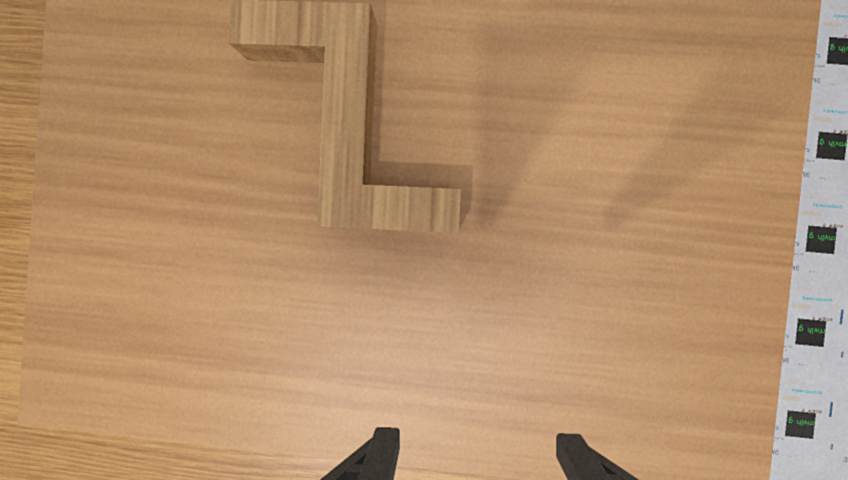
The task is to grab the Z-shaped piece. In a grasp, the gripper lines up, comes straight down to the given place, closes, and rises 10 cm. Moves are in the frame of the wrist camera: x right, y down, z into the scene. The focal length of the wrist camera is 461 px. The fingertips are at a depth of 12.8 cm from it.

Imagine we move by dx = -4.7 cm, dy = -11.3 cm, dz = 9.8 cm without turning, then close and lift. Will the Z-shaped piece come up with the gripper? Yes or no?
Yes

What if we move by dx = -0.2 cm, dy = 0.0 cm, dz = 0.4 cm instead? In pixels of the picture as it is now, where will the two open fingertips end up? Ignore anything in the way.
(395, 434) and (546, 439)

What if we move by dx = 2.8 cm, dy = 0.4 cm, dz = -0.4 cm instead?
(502, 459) and (664, 465)

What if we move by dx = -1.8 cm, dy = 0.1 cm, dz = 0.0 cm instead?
(336, 443) and (490, 448)

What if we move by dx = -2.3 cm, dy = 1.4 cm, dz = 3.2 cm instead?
(338, 438) and (461, 442)

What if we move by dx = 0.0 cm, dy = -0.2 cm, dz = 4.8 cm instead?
(407, 380) and (520, 383)

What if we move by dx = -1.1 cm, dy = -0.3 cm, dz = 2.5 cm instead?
(369, 399) and (499, 403)

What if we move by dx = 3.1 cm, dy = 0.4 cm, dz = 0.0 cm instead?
(511, 454) and (669, 460)
